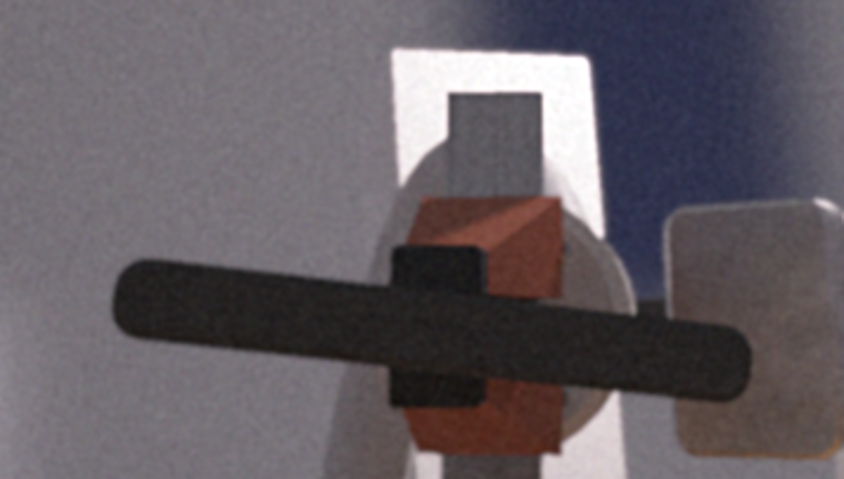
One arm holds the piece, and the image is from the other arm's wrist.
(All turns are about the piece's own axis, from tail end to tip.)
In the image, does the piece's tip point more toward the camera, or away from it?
toward
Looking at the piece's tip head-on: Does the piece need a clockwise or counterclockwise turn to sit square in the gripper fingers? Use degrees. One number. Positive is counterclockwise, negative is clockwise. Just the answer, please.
7
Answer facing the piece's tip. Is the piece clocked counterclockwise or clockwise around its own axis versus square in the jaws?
clockwise
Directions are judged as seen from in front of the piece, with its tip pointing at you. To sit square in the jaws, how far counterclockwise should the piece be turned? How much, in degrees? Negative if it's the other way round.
7
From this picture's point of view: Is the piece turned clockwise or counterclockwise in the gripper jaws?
clockwise
